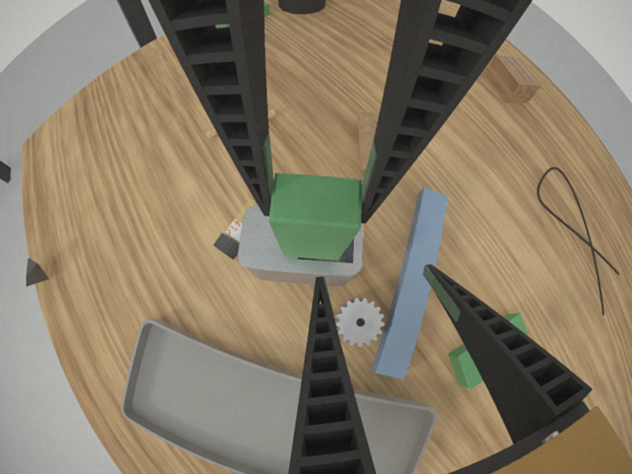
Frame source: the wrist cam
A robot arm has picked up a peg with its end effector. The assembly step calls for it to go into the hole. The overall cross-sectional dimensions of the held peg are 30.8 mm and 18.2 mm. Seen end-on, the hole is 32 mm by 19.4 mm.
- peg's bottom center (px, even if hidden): (311, 243)
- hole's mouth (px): (326, 245)
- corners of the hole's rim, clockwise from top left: (300, 227), (354, 231), (353, 263), (297, 259)
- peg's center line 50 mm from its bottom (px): (314, 216)
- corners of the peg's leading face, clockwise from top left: (288, 228), (337, 231), (335, 258), (286, 254)
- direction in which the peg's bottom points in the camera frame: [-0.04, 0.23, 0.97]
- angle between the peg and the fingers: 17.5°
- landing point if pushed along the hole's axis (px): (311, 243)
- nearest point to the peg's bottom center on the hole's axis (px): (326, 244)

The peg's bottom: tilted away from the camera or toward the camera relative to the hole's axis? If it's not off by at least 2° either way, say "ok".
away

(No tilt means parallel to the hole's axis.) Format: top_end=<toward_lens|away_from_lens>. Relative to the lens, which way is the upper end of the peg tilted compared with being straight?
top_end=toward_lens

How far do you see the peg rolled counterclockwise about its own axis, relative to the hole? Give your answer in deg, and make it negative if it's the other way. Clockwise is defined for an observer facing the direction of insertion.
0.0

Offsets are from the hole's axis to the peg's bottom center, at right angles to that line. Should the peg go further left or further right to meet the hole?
right

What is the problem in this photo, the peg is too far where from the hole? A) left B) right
A
